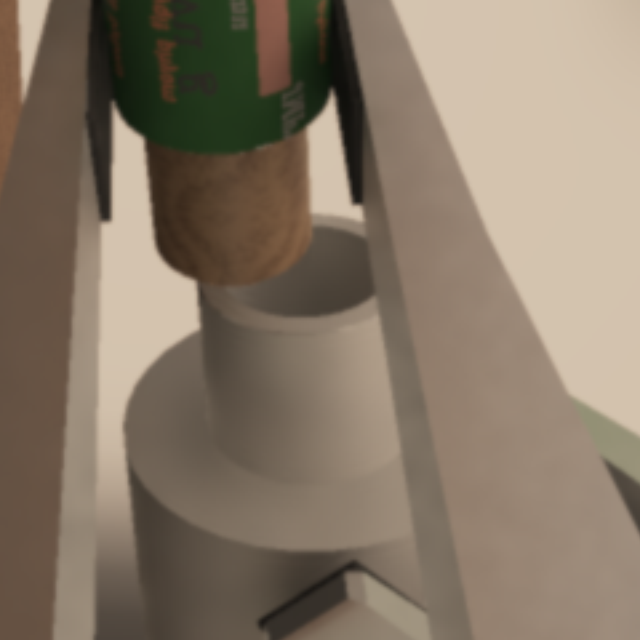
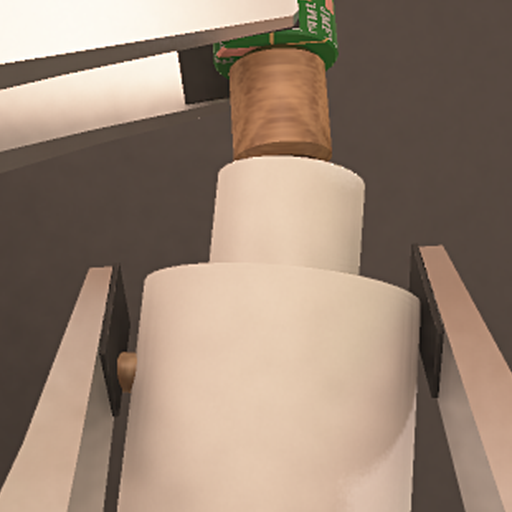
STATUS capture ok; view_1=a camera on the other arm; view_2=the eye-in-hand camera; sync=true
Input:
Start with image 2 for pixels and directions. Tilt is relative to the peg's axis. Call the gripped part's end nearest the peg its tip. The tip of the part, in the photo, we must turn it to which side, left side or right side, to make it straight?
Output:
left

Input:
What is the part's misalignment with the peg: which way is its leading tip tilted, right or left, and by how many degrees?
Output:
Right, 8.6 degrees

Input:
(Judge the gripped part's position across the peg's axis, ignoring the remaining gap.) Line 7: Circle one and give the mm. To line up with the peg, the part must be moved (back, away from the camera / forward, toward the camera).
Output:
Back, away from the camera, 9.1 mm

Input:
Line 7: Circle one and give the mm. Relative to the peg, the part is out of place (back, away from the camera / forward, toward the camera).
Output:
Forward, toward the camera, 9.1 mm

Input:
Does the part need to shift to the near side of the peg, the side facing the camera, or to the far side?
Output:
far

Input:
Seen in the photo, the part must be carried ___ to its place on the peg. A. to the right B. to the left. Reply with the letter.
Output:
B

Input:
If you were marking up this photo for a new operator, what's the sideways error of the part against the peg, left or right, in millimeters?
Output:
Right, 1.3 mm

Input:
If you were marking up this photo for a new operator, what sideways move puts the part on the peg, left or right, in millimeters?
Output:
Left, 1.3 mm
